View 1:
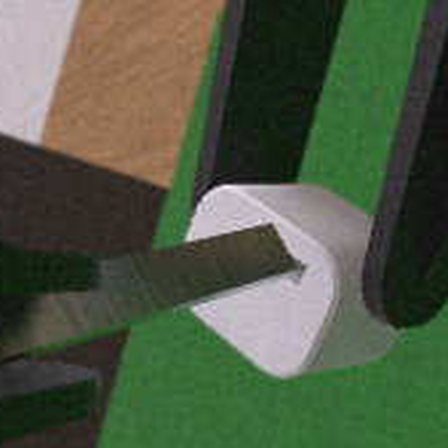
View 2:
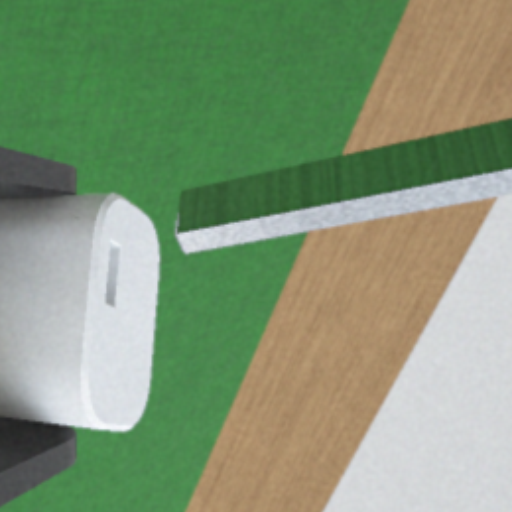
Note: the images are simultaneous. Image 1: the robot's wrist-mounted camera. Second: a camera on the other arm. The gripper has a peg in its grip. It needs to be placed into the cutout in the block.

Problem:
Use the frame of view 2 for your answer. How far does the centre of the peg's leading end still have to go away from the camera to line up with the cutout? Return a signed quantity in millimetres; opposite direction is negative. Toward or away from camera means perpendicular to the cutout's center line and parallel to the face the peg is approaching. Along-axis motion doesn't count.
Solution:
5

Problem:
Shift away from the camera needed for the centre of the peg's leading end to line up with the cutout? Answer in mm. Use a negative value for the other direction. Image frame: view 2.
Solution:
5

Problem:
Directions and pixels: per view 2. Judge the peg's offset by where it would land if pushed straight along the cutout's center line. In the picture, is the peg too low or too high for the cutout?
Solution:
It's too high in the picture.

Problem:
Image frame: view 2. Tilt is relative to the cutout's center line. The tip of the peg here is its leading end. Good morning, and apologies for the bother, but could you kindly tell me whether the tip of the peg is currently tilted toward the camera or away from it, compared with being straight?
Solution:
Toward

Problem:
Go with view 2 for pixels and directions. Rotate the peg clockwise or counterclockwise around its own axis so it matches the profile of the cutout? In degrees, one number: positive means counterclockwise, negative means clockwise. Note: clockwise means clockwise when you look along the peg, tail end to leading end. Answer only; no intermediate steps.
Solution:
31

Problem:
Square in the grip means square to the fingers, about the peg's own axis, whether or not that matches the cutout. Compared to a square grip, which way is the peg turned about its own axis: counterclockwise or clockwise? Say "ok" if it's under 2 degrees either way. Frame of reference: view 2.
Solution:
Counterclockwise
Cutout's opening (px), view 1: [282, 263]
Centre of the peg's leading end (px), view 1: [278, 250]
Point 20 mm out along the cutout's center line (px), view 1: [193, 271]
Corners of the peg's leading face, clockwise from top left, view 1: [257, 232], [273, 222], [300, 268], [283, 279]
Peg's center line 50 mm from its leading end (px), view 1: [52, 311]
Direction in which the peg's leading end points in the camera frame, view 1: [0.67, -0.13, 0.73]
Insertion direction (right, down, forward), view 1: [0.79, -0.05, 0.61]
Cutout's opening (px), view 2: [113, 274]
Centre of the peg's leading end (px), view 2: [180, 221]
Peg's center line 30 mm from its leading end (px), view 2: [467, 164]
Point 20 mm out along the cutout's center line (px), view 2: [271, 277]
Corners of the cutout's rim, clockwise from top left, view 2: [111, 241], [121, 247], [116, 306], [105, 302]
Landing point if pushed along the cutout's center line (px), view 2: [99, 223]
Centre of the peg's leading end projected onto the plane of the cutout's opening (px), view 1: [323, 247]

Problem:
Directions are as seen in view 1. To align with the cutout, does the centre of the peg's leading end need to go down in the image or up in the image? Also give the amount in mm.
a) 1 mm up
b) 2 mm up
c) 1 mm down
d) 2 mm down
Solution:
d

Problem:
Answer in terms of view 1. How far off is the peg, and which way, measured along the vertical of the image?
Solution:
2 mm toward the top
